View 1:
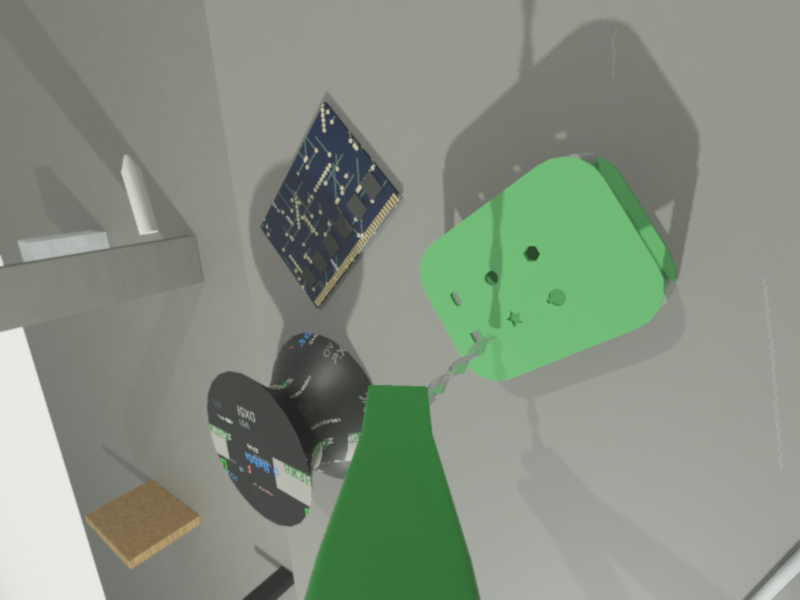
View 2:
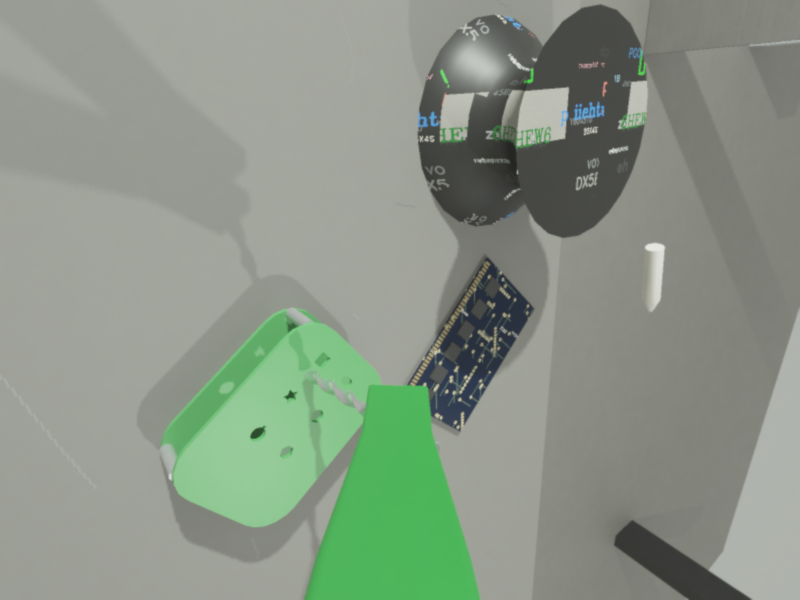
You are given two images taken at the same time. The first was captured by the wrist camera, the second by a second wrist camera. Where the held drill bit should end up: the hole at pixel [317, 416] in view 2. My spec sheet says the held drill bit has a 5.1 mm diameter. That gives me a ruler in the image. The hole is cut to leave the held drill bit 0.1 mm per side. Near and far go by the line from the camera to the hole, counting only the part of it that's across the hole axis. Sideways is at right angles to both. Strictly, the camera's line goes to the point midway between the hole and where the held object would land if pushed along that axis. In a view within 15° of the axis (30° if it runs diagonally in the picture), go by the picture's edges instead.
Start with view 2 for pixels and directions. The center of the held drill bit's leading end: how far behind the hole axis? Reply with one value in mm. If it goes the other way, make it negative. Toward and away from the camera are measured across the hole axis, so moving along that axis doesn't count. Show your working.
View 2: leading end at (309, 373), hole at (317, 416)
View 1: leading end at (491, 337), hole at (491, 278)
Let g be the gap along the axis, d the offset away from view 2's camera, and s the offset downward in view 2
s ≈ -9.5 mm
In view 2 it looks -13.6 mm out along the axis: 0.67 g + 0.75 d + 0.03 s = -13.6
In view 1 it looks 20.0 mm across the axis (down is positive): -1.0 d = 20.0
Solving: g = 2.5 mm, d = -20.0 mm
=> -20.0
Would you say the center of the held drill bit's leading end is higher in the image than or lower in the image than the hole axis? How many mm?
Higher, 9.5 mm
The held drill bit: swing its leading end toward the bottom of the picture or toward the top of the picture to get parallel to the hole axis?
Up
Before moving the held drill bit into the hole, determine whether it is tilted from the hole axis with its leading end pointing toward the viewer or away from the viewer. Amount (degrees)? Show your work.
If it were straight, the held drill bit would be seen about 38° from end-on
It's seen about 32° from end-on
Its back end leans 38 - 32 = 6° toward the viewer, so its leading end points away from the viewer
=> Away, 6°
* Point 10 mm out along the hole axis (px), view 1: (477, 284)
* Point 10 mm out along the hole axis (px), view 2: (329, 428)
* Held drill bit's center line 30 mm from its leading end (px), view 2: (349, 398)
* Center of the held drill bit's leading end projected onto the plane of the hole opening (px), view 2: (306, 371)
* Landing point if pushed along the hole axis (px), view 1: (494, 335)
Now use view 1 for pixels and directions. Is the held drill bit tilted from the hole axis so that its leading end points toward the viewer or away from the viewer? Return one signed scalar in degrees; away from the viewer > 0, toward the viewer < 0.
-6
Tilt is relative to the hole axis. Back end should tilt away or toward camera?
toward
